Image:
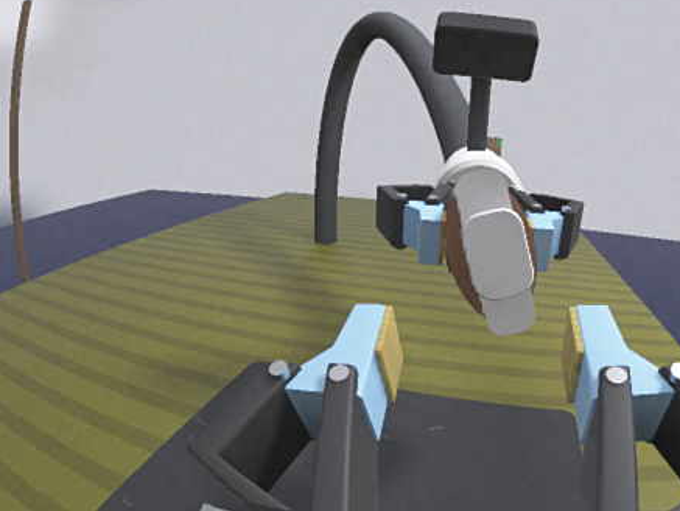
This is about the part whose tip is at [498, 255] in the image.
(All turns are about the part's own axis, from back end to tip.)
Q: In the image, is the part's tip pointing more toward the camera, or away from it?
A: toward
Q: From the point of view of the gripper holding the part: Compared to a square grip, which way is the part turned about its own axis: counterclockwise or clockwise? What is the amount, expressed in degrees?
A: clockwise, 18°
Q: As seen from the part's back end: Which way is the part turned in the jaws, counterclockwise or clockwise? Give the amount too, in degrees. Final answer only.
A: clockwise, 18°
